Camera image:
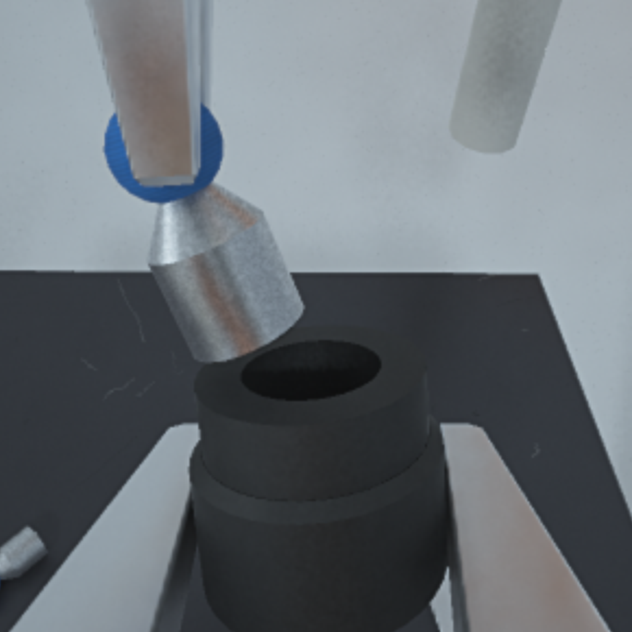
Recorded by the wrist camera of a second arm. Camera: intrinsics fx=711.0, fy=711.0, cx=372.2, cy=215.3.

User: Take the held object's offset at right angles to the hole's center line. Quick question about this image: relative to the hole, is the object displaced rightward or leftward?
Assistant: It's displaced leftward.
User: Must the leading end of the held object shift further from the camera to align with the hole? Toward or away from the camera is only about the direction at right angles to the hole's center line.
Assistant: No
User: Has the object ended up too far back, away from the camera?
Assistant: Yes
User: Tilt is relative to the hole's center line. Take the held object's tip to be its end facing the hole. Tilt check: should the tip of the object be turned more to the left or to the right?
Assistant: left
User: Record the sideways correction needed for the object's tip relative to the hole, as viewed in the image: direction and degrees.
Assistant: Left, 17°
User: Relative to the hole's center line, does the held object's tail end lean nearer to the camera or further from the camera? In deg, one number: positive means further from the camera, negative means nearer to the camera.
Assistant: -1
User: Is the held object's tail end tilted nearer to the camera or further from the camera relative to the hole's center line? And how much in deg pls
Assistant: Nearer, 1°
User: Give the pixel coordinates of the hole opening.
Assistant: (311, 367)
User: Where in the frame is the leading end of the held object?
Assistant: (250, 332)
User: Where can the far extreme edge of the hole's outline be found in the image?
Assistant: (306, 341)
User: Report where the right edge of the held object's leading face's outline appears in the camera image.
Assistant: (300, 311)
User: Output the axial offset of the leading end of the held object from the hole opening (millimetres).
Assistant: 4 mm
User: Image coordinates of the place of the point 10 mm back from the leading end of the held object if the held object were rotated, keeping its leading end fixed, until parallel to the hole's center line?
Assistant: (241, 240)
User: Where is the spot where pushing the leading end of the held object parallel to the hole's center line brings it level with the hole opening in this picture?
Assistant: (253, 369)
